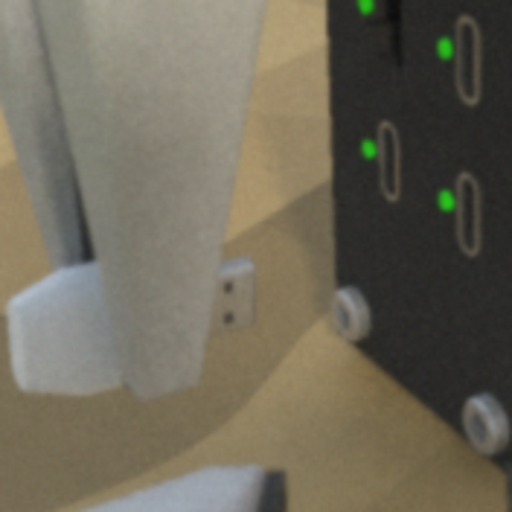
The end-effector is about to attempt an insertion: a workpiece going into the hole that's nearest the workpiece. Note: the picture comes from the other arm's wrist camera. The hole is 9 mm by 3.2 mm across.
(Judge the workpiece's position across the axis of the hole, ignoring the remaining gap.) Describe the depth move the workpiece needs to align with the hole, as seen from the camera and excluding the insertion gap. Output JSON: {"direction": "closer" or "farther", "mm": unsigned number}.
{"direction": "closer", "mm": 1.2}

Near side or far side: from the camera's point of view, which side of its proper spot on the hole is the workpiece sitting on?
Far side

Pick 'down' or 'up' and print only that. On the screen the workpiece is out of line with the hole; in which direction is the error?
down

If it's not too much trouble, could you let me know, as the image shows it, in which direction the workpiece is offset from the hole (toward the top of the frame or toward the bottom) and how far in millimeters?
Toward the bottom of the frame, 1.5 mm

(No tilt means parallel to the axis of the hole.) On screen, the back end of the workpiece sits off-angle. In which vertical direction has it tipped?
Up

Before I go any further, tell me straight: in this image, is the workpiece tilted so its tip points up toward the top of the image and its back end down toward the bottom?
No
